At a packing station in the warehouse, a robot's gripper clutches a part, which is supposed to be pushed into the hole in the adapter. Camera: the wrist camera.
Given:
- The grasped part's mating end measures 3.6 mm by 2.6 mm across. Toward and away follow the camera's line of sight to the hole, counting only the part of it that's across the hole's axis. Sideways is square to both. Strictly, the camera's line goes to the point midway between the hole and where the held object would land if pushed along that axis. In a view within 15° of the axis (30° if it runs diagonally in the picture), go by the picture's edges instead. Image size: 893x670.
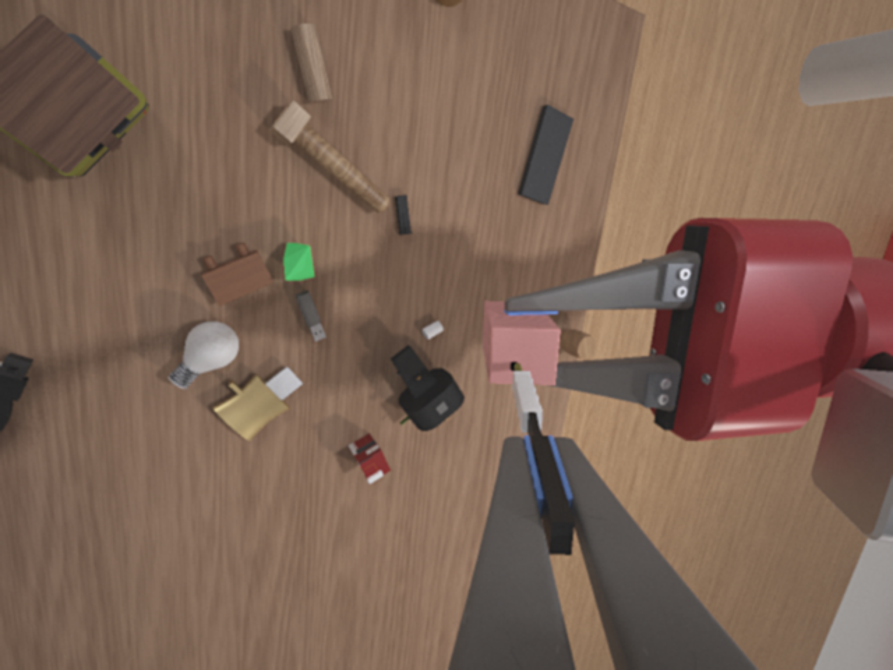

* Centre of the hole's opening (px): (514, 366)
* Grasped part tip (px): (517, 366)
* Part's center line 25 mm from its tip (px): (524, 394)
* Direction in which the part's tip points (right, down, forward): [0.05, -0.31, 0.95]
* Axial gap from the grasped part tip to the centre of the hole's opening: 1.9 mm
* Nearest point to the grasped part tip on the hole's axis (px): (514, 368)
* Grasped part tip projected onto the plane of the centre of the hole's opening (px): (517, 365)
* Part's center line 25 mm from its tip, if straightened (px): (526, 391)
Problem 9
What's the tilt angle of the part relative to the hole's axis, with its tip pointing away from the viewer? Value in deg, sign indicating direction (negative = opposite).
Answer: -1
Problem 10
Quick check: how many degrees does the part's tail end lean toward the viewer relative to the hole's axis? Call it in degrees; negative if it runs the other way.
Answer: -1
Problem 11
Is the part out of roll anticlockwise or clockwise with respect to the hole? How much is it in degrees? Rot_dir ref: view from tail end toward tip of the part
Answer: Can't tell exactly from this view: probably between 18 degrees clockwise and 20 degrees anticlockwise. A closer look or another angle would help.
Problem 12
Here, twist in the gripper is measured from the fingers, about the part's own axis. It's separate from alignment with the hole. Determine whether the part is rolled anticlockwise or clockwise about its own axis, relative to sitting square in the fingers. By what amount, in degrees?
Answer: Unclear from this view: probably between 25 degrees clockwise and 14 degrees anticlockwise. A closer look or another angle would help.
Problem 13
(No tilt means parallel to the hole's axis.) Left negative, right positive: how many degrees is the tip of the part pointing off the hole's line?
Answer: 2°
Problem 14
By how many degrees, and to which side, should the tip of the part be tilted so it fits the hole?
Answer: 2° to the left
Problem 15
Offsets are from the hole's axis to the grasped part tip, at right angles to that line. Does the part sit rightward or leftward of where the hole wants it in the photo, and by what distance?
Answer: Rightward, 1.3 mm
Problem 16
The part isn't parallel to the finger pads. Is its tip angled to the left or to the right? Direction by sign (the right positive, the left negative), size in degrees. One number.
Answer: 2
